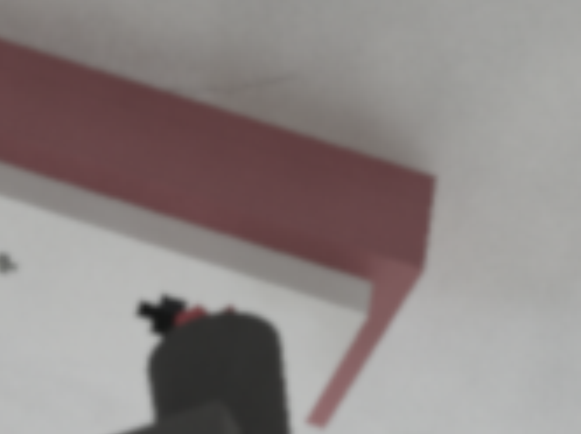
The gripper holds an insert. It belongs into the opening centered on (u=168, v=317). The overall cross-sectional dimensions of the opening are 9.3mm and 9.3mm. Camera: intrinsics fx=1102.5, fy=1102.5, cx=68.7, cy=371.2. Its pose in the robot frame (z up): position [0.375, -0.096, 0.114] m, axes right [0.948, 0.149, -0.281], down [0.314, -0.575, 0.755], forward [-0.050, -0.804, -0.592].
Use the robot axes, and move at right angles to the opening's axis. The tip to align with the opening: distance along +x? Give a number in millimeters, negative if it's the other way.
-4.5
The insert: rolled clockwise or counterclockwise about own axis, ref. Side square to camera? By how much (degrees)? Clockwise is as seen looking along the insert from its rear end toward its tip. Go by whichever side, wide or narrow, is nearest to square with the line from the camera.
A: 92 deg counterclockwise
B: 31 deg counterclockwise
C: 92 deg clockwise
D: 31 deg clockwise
B
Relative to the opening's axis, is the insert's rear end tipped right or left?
right
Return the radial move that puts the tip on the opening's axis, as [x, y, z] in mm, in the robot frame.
[-4.5, -23.5, 0.0]
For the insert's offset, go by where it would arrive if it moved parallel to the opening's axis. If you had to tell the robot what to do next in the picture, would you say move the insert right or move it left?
I'd say move it left.
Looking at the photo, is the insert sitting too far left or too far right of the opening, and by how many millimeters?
Too far right, 5.6 mm
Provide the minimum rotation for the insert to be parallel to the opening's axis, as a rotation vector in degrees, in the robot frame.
[8, -15, 0]
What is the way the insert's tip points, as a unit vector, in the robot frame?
[-0.26, -0.14, -0.95]
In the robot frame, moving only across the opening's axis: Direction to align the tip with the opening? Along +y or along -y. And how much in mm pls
-y, 23.5 mm
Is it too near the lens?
Yes
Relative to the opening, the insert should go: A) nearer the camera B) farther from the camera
B
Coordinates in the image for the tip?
(209, 328)
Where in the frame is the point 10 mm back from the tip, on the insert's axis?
(217, 389)
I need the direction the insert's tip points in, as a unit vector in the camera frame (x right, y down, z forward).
[0.00, -0.72, 0.69]
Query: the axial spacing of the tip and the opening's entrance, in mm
19.7 mm
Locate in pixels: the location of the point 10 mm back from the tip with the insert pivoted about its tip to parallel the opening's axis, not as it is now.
(191, 391)
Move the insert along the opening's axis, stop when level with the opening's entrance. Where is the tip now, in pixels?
(240, 218)
